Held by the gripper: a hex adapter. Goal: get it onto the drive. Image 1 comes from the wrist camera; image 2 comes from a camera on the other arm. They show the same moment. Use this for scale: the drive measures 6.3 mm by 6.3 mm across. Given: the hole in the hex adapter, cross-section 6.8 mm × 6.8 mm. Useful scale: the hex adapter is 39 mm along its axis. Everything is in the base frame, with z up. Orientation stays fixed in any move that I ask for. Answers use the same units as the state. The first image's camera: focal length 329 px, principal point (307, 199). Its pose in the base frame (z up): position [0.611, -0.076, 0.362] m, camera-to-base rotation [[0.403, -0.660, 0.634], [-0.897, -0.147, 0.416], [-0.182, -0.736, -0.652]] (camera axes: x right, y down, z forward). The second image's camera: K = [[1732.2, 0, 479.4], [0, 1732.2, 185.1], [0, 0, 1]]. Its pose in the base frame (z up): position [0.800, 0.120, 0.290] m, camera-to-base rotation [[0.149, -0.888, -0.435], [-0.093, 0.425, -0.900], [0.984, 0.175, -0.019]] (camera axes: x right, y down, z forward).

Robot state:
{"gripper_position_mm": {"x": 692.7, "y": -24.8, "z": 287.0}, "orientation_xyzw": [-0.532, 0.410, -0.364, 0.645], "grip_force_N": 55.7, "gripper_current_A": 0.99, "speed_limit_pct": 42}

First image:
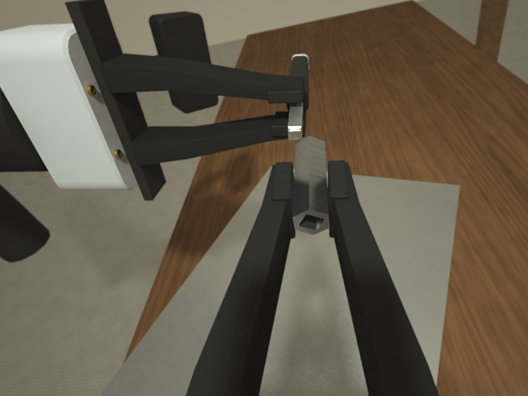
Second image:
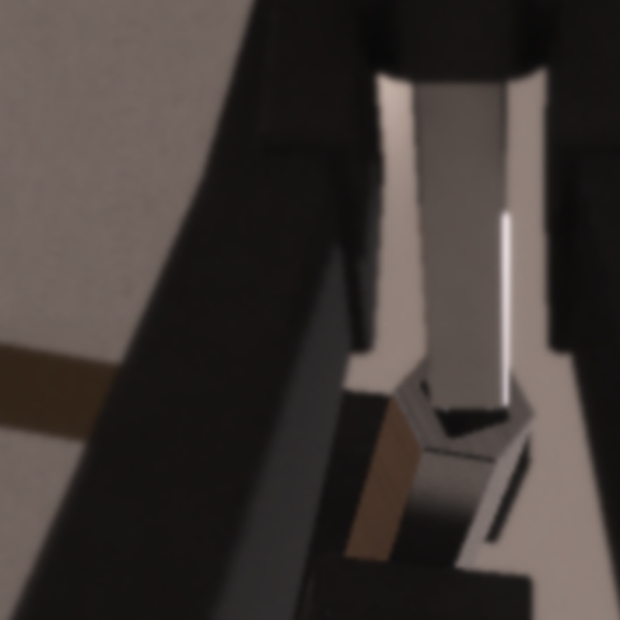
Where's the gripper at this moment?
{"x": 692.7, "y": -24.8, "z": 287.0}
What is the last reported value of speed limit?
42%
